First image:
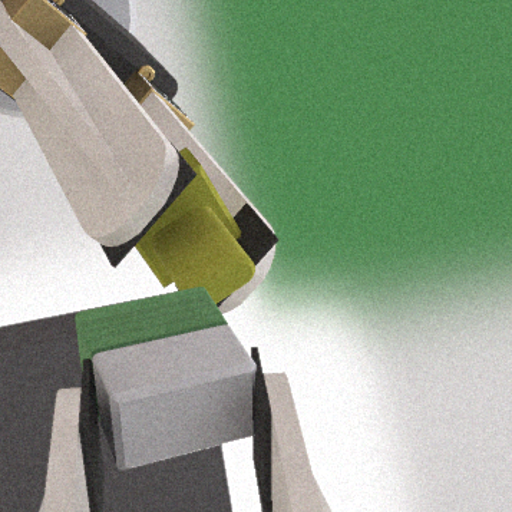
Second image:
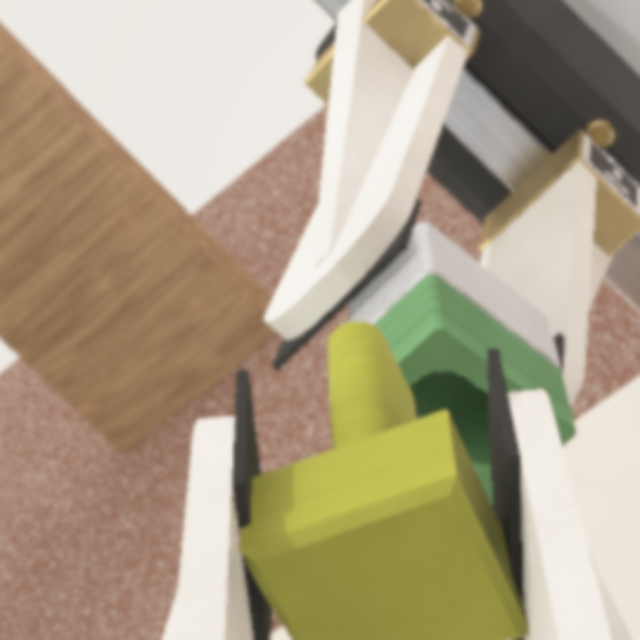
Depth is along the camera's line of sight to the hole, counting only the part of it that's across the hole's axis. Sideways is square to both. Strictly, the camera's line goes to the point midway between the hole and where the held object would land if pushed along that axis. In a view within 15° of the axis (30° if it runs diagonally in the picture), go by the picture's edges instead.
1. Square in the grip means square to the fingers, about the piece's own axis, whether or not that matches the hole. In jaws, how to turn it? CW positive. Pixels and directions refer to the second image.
+18°
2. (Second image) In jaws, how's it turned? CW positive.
-18°
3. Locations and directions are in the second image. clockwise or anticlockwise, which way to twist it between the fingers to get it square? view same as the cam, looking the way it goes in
clockwise
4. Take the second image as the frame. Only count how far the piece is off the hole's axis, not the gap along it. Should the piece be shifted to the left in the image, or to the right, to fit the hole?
It should be shifted to the right.
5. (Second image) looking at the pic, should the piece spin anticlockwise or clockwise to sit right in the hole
anticlockwise
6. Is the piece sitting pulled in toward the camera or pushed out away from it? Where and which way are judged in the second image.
Pulled in toward the camera, 13.4 mm.
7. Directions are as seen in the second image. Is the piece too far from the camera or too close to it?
Too close to the camera, by 13.4 mm.
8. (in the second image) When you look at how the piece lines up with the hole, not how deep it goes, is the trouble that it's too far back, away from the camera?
No
